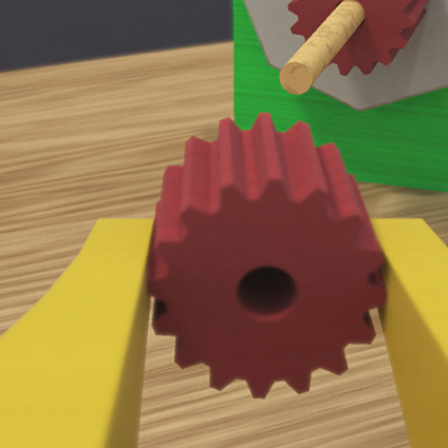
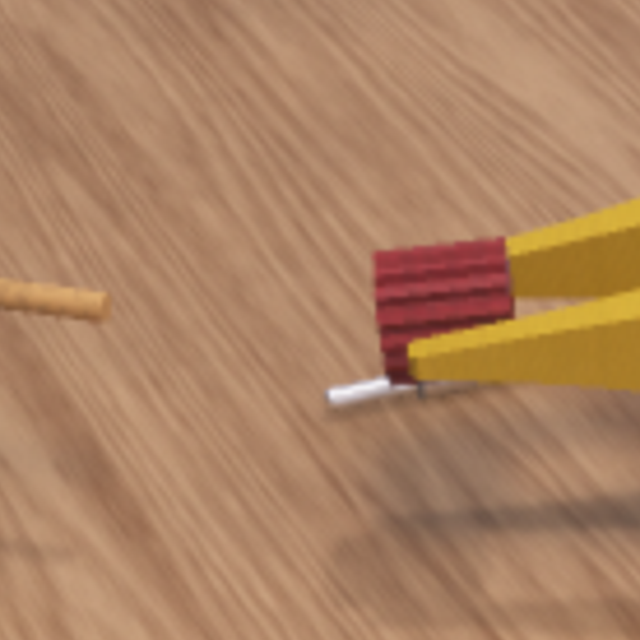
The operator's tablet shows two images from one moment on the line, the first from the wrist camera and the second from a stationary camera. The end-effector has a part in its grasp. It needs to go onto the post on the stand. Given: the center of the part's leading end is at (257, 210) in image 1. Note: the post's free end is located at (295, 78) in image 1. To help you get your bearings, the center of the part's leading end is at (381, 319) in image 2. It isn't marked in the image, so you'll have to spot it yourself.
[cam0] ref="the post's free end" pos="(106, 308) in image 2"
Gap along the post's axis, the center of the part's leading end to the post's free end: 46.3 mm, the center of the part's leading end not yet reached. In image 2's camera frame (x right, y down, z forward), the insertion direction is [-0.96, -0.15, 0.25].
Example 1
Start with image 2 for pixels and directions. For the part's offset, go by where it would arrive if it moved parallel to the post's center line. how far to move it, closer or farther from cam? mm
closer, 7 mm
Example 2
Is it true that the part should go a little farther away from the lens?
No
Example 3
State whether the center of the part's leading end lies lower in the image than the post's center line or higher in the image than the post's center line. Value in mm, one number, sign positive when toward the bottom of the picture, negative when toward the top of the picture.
-5
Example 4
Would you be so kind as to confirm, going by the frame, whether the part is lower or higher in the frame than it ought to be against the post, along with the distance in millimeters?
Higher, 5 mm
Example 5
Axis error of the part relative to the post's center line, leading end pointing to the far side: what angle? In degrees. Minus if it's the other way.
-14
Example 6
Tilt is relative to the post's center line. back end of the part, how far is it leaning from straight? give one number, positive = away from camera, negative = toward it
+14°
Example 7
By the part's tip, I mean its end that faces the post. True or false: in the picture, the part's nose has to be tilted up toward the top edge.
True
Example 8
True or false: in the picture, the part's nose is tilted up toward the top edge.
False
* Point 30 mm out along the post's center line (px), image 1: (233, 151)
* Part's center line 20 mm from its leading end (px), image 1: (265, 284)
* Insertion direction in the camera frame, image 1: [0.33, -0.45, 0.83]
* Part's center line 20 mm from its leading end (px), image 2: (500, 305)
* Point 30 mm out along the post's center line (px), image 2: (272, 331)
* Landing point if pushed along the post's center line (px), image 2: (125, 284)
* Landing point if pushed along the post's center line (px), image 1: (349, 81)
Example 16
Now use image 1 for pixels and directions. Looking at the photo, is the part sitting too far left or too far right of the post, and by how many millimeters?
Too far right, 8 mm
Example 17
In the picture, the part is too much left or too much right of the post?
Too much right
